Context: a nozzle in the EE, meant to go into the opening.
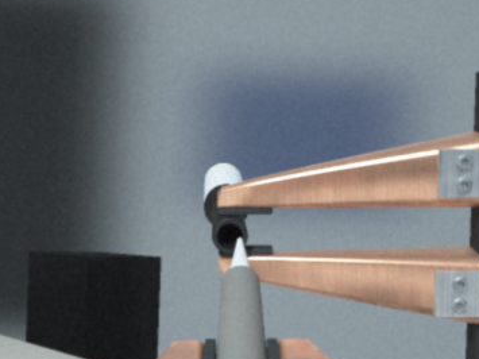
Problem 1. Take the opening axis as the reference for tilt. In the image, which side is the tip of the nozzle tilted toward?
Right
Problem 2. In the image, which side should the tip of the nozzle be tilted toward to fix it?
Left
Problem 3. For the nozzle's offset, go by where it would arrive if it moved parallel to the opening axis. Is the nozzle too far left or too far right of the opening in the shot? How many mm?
Right, 3.3 mm
